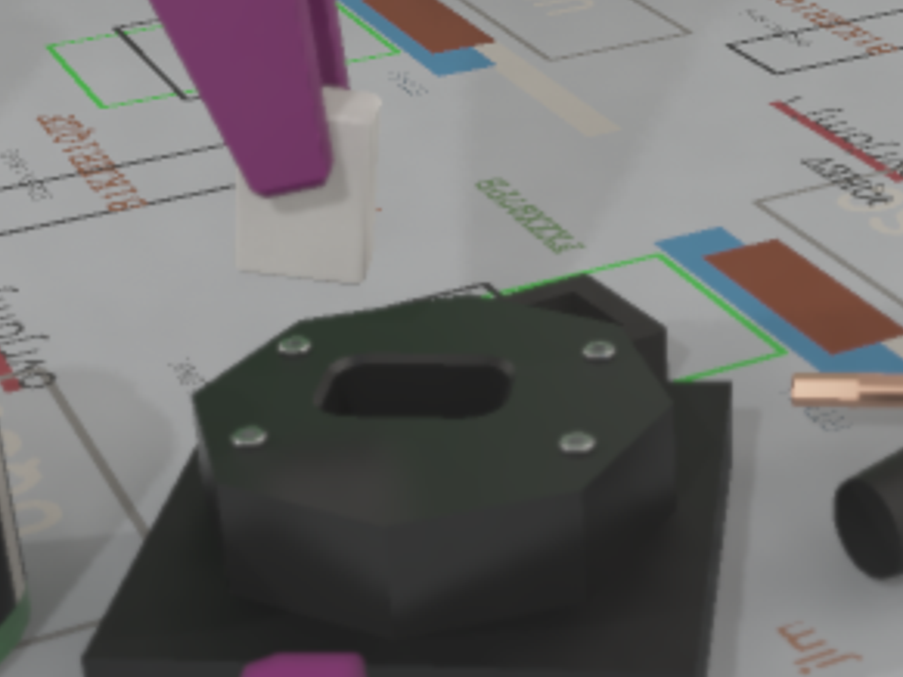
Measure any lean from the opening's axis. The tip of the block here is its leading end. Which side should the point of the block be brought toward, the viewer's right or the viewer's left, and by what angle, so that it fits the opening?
The viewer's right, 7.1°
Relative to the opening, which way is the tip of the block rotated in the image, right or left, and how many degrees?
Left, 7.1 degrees
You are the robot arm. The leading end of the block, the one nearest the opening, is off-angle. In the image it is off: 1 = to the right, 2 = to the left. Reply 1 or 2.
2
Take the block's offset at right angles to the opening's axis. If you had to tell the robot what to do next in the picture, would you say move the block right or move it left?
I'd say move it right.
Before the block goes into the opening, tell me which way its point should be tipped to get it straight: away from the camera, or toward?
Toward
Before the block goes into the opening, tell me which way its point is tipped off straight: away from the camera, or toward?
Away
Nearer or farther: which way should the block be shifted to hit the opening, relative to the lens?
Nearer
